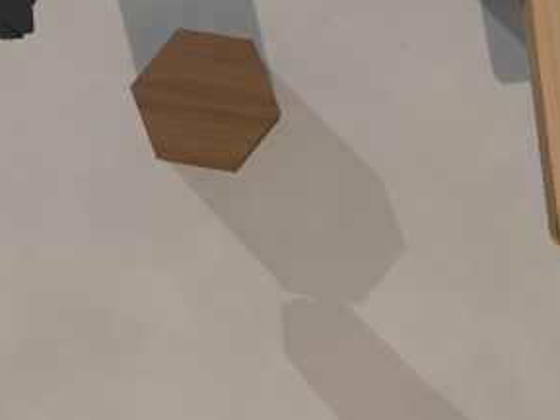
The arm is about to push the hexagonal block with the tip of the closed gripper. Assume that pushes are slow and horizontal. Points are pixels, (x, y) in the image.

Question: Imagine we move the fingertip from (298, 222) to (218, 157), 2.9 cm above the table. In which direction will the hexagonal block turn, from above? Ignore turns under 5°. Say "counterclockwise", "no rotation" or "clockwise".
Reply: clockwise

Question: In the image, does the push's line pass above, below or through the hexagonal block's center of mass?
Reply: Below it

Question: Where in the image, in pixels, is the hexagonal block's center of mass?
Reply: (208, 103)

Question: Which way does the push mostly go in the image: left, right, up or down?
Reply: left
